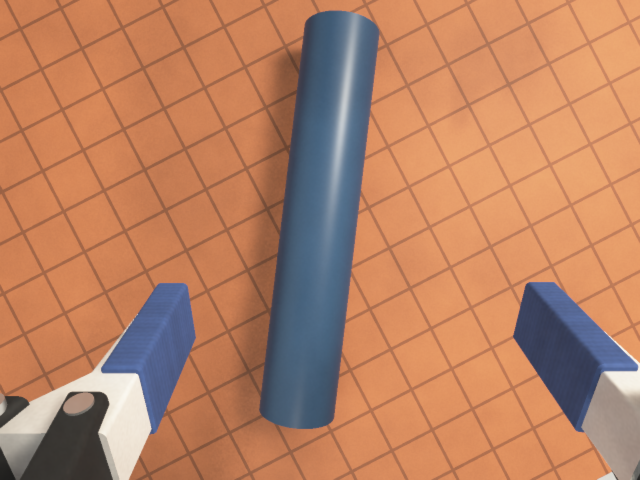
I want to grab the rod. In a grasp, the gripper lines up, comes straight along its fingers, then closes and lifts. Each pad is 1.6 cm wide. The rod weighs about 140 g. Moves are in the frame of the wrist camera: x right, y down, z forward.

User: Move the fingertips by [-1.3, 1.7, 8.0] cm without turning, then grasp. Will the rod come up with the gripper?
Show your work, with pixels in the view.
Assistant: Open fingertips: [218, 319] and [407, 318]
Their height above the table: 1.0 cm
Way in: clear.
The fingers overlap it by 3.0 cm from their tips.
Width at the pads: 3.5 cm
Once gripped, the pads press on it about 5° from head-on.
Weight: about 140 g
Center of mass: [319, 221]
The pads can hold that.
Answer: Yes

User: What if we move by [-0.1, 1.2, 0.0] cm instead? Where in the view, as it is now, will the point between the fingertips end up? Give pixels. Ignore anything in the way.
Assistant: [352, 356]

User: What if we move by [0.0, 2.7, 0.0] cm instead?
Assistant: [355, 412]

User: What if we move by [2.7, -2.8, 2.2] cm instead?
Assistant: [433, 211]
